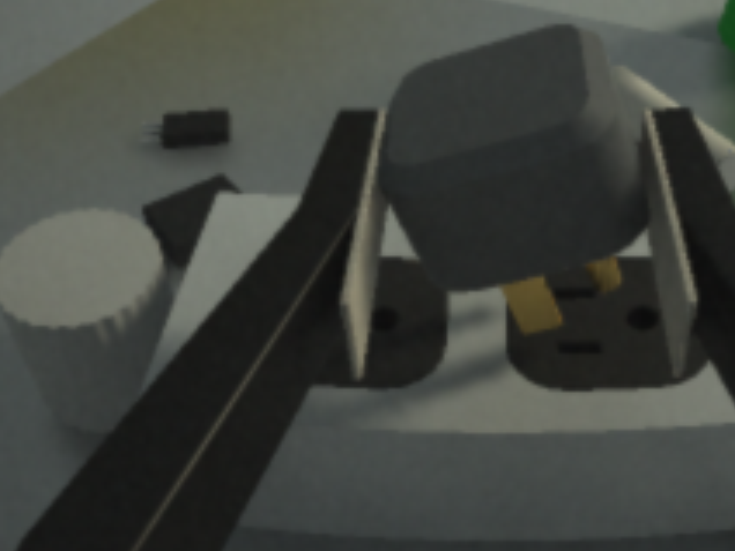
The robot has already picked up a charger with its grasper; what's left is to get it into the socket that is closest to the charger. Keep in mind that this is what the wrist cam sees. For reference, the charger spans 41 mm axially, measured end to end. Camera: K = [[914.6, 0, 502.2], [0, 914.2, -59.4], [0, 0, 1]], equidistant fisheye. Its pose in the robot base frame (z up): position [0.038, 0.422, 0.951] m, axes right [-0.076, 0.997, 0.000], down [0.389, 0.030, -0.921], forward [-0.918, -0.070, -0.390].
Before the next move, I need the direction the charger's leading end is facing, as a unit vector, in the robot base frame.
[-0.02, 0.32, -0.95]
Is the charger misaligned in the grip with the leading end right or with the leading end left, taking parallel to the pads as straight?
Right
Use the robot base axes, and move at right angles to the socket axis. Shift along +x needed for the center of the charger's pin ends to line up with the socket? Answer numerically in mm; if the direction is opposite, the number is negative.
-0.5
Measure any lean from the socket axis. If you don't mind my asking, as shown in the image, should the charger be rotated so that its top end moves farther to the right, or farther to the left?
Its top end should move 19° farther to the right.
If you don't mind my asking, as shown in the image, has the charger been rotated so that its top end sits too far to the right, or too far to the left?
Its top end sits 19° too far to the left.
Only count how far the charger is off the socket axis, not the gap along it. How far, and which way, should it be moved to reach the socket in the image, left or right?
5.9 mm right
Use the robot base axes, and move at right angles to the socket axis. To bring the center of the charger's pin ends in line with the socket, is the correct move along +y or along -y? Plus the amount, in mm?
+y, 5.9 mm
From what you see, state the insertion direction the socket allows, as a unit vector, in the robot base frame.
[0.00, 0.00, -1.00]
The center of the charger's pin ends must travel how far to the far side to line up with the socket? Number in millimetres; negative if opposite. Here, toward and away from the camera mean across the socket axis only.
0.8
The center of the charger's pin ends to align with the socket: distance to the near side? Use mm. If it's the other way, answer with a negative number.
-0.8
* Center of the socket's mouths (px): (606, 318)
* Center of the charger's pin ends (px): (572, 292)
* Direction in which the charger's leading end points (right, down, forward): [0.32, 0.87, 0.37]
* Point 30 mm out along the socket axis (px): (620, 179)
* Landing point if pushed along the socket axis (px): (570, 320)
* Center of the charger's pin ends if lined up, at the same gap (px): (609, 291)
